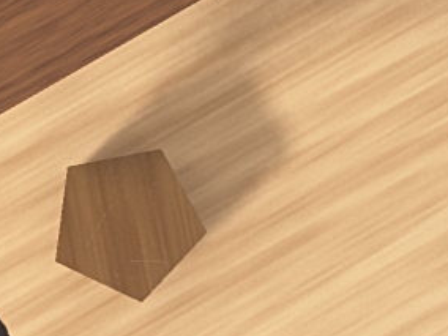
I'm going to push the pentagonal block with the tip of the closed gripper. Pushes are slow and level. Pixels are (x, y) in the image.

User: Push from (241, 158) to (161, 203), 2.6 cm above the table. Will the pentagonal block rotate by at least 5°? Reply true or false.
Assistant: false

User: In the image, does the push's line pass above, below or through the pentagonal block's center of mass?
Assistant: Through it

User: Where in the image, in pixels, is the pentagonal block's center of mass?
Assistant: (127, 221)
